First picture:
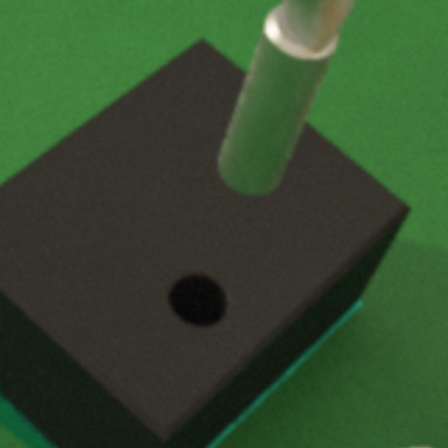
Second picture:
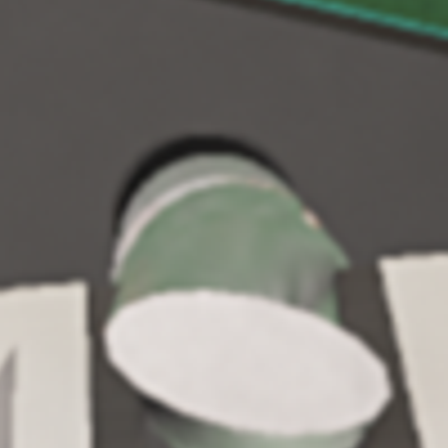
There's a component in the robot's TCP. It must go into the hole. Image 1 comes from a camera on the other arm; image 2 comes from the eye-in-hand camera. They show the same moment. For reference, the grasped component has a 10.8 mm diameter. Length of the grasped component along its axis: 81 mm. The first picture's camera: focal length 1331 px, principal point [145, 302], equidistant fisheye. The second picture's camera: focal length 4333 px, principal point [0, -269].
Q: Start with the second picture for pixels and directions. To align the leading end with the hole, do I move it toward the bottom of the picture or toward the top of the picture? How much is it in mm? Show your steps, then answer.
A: Leading end at [214, 252], hole at [205, 220]
Gap along the axis ≈ 41.7 mm
Pushed straight in, it lands at [205, 219]
Its miss has a component of 1.2 px toward the top of the picture
Scale that way ≈ 15.37 px/mm
Offset = 1.2 / 15.37 = 0.1 mm
So: Down, 0.1 mm
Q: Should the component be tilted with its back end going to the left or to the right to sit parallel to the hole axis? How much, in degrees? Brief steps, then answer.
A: Leading end at [214, 252]
50 mm back along its center line: [231, 309]
If it were straight, that would be at [231, 311]
The difference has a component of 0.2 px to the left
At about 22.6 px/mm, that's 0.2 / 22.6 = 0.0 mm
Its back end leans asin(0.0 / 50) = 0° that way
So: 0°
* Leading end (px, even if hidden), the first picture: [248, 172]
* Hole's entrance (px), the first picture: [199, 299]
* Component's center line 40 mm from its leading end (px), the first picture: [310, 8]
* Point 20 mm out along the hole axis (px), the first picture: [220, 242]
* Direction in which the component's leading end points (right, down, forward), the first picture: [-0.16, 0.50, 0.85]
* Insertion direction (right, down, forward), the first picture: [-0.16, 0.50, 0.85]
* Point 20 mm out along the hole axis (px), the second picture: [209, 235]
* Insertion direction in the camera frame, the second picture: [0.03, 0.07, 1.00]
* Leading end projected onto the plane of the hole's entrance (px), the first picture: [199, 299]
